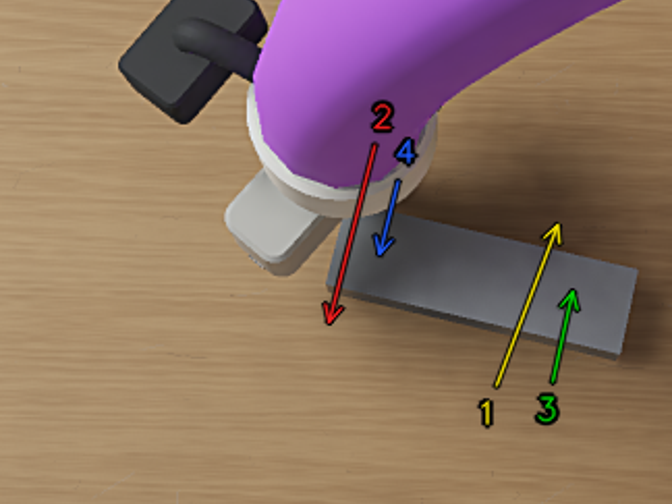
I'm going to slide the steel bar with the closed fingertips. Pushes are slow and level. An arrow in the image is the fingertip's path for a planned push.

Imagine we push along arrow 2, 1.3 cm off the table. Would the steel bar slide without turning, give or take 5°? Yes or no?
No
